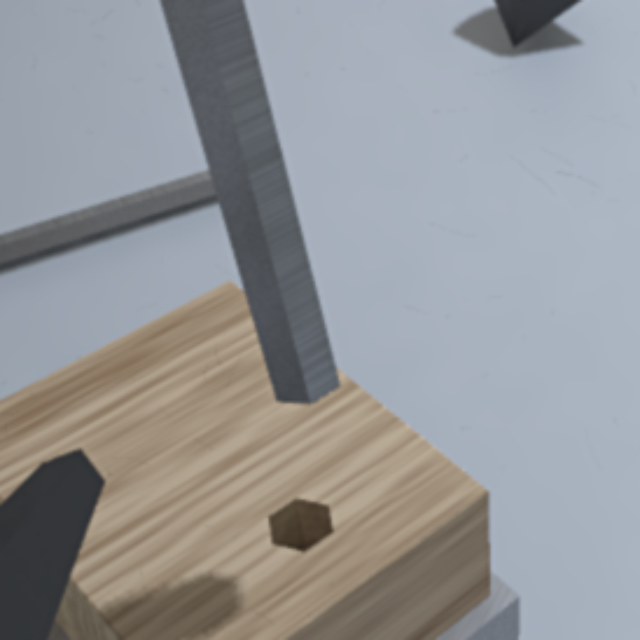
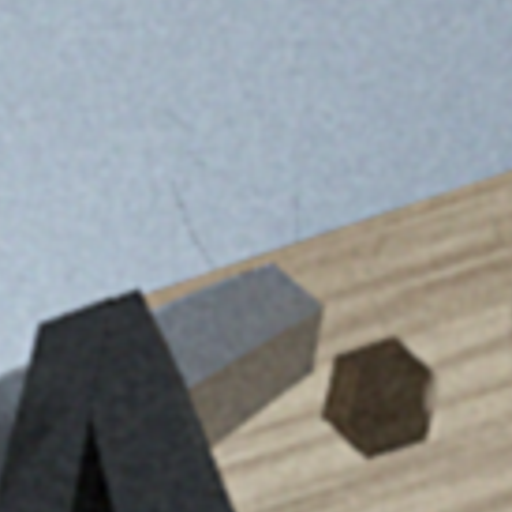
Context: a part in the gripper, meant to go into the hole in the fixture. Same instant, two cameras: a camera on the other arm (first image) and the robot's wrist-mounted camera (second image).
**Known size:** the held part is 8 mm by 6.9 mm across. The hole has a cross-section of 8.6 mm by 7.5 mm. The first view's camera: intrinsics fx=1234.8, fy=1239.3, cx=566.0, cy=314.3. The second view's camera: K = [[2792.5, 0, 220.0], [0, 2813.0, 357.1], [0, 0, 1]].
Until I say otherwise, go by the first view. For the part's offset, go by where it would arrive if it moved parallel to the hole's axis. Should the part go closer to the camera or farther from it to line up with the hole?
Farther

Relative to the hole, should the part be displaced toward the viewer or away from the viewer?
Away from the viewer

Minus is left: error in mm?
3.2 mm

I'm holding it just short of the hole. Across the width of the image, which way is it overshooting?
To the right.

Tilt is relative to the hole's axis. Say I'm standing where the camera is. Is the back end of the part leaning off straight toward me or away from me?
Away

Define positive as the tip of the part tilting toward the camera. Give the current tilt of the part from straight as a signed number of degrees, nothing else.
9
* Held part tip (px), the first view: [307, 386]
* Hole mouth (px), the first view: [300, 524]
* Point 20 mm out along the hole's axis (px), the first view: [281, 409]
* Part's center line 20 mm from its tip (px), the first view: [264, 226]
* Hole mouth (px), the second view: [380, 398]
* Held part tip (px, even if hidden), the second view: [263, 327]
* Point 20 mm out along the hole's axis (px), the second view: [322, 377]
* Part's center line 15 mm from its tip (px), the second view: [218, 353]
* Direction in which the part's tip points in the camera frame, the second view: [0.18, -0.10, 0.98]
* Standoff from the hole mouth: 24.8 mm
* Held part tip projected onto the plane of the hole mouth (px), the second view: [342, 359]
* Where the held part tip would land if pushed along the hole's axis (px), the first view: [328, 532]

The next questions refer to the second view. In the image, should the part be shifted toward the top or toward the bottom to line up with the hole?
Toward the bottom

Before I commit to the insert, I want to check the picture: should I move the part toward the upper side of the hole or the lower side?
Move it toward the lower side in the picture.
